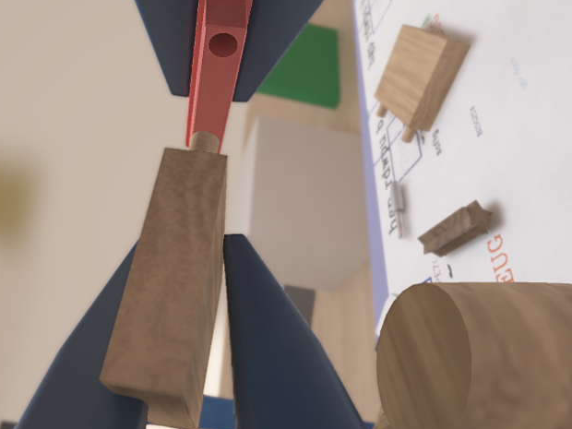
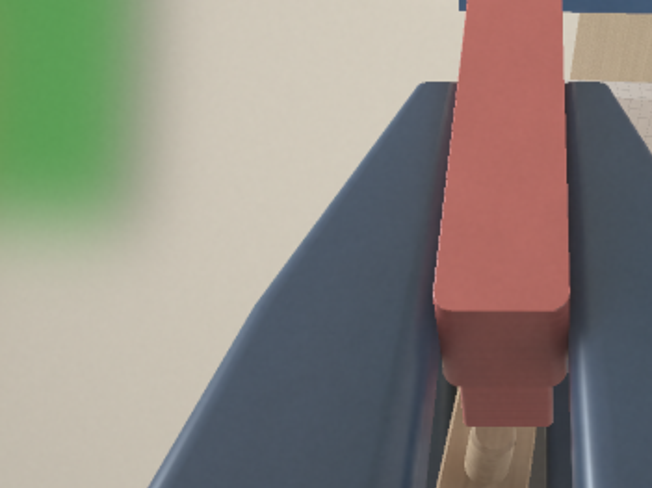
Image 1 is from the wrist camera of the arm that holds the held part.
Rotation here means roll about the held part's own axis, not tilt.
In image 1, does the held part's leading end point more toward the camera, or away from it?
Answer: away

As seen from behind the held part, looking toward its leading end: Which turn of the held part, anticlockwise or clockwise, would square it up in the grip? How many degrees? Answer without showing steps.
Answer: 0.0°

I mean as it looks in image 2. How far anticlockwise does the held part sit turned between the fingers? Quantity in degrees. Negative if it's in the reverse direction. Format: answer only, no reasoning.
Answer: 0.0

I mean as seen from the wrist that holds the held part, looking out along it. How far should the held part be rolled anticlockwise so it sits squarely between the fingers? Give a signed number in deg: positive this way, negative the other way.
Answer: 0.0
